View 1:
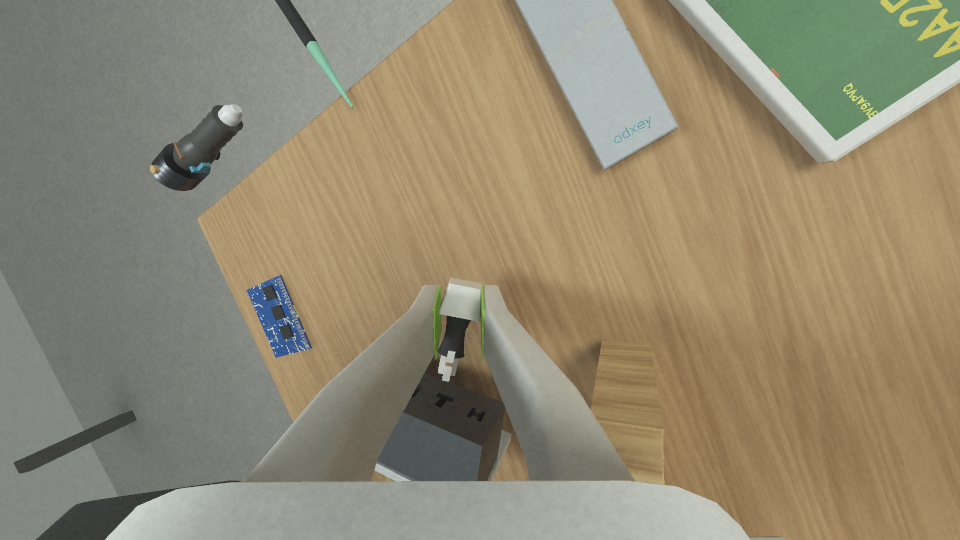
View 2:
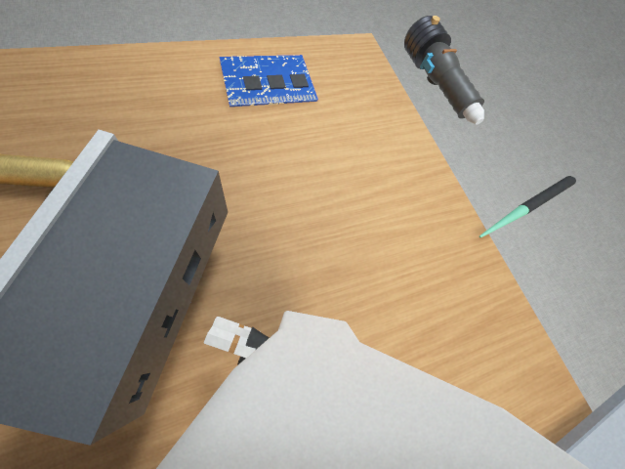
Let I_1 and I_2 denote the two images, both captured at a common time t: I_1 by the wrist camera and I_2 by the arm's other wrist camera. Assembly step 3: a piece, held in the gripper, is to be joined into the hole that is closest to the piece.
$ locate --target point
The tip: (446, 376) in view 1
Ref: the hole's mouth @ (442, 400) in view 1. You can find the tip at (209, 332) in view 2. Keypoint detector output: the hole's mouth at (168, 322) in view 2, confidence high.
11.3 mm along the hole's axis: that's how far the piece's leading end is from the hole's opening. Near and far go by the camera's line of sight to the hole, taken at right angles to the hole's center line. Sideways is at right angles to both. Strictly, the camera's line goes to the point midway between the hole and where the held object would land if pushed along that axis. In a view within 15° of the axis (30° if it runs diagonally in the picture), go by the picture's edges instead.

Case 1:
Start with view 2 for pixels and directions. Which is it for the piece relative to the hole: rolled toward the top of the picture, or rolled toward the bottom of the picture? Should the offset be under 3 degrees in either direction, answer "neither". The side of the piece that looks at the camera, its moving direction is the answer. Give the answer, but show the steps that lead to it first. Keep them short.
Across its tip, its midline runs from (204, 345) to (214, 320)
Matched to the hole, that would run from (202, 346) to (214, 319)
So it's rolled about 24° toward the bottom of the picture
Final answer: down
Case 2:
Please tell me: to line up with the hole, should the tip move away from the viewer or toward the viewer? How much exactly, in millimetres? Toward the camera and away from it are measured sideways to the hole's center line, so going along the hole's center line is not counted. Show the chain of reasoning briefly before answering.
View 2: tip at (209, 332), hole at (168, 322)
View 1: tip at (446, 376), hole at (442, 400)
Let g be the gap along the axis, d the offset away from view 2's camera, and s the offset downward in view 2
s ≈ -0.1 mm
In view 2 it looks 11.4 mm out along the axis: 0.95 g + 0.3 d = 11.4
In view 1 it looks 0.7 mm across the axis (right is positive): 0.43 d + 0.9 s = 0.7
Solving: g = 11.4 mm, d = 1.8 mm
Final answer: toward, 1.8 mm
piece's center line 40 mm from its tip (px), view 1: (464, 289)
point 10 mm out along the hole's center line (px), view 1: (443, 381)
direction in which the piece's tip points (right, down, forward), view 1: [-0.21, 0.95, 0.23]
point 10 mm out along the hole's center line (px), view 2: (203, 331)
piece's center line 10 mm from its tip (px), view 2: (241, 344)
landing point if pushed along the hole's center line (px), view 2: (170, 322)
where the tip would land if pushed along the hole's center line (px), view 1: (444, 398)
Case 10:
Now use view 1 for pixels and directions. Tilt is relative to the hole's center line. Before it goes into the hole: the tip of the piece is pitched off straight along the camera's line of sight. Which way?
Toward the lens
